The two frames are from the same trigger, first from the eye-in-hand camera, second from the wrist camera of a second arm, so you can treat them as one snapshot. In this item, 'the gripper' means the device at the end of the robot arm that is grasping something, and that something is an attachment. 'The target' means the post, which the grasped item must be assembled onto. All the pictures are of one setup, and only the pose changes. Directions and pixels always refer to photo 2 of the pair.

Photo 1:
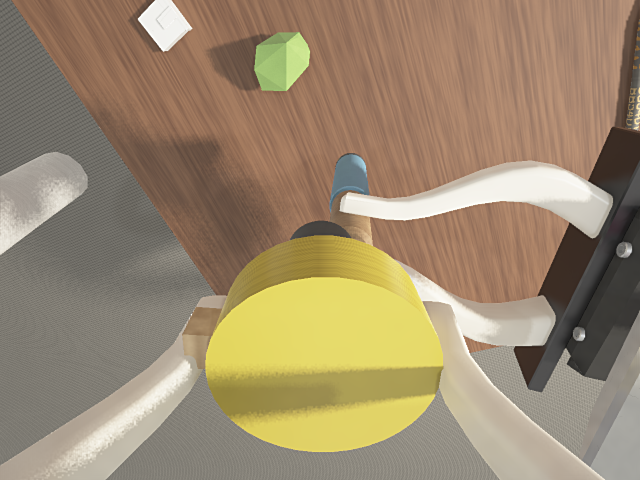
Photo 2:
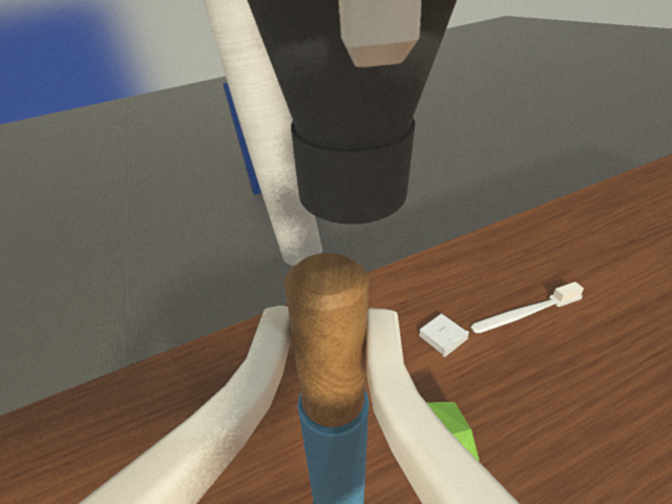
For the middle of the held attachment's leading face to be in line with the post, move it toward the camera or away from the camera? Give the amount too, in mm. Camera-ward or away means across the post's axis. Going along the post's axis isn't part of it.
Toward, 9.7 mm
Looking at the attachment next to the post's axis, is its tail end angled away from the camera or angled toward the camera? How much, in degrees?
Toward, 5.2 degrees
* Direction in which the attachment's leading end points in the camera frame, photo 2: [0.04, 0.73, 0.69]

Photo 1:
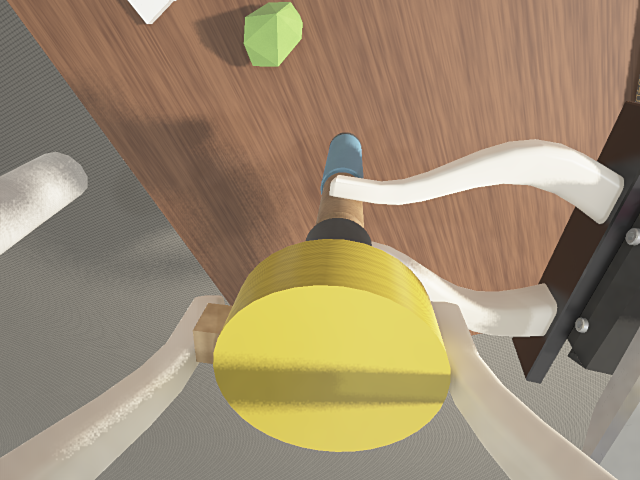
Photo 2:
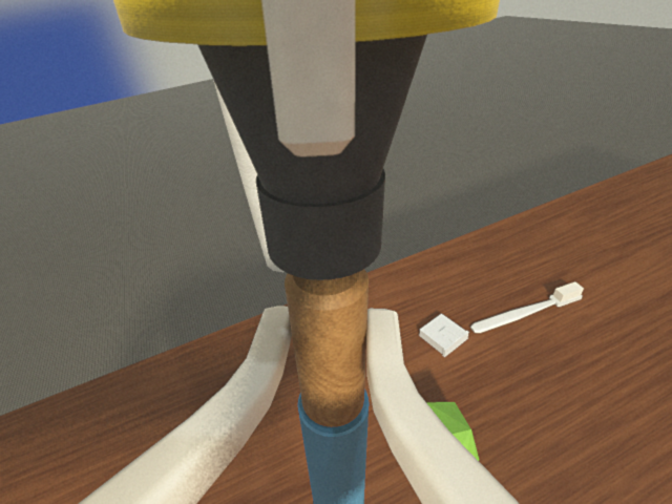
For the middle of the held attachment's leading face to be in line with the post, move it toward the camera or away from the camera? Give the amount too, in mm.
0.0 mm
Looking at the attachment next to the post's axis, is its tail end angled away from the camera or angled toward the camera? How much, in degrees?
0.0 degrees
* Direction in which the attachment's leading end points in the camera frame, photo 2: [0.03, 0.79, 0.62]

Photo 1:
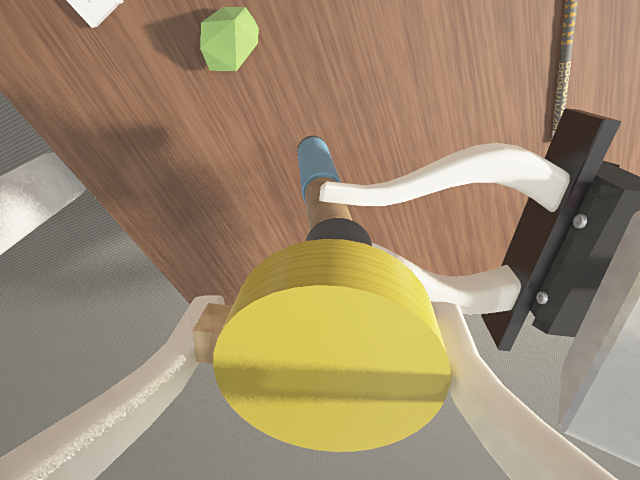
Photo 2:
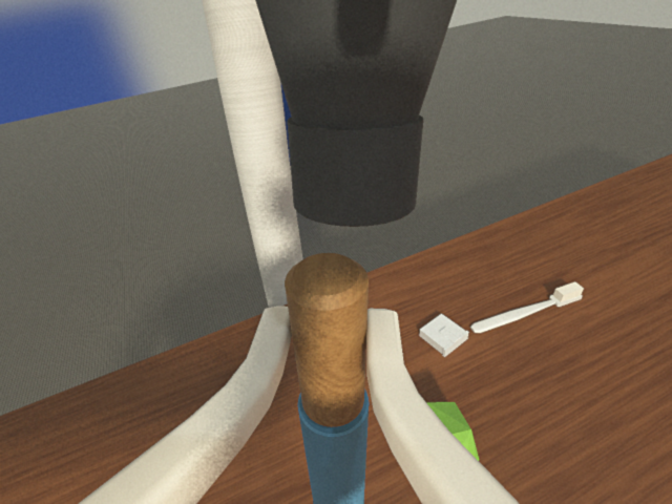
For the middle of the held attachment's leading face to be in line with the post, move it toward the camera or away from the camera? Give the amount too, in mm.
Toward, 0.8 mm
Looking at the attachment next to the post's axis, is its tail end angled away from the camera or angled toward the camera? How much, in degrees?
Away, 9.3 degrees
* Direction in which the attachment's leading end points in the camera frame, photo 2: [0.02, 0.88, 0.48]

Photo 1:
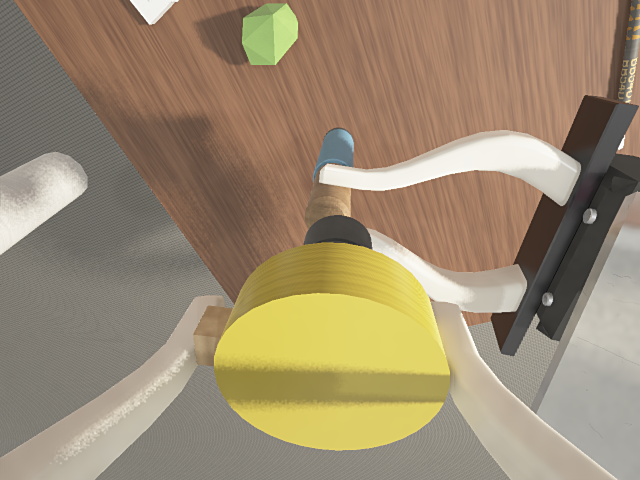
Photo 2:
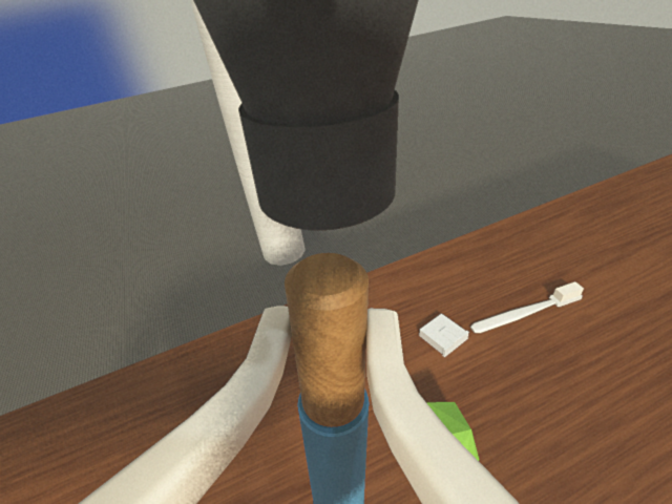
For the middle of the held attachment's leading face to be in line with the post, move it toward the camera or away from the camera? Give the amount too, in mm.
Away, 4.9 mm
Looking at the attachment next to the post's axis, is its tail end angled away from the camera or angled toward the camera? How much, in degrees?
Toward, 0.1 degrees
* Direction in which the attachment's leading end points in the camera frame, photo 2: [0.07, 0.78, 0.62]
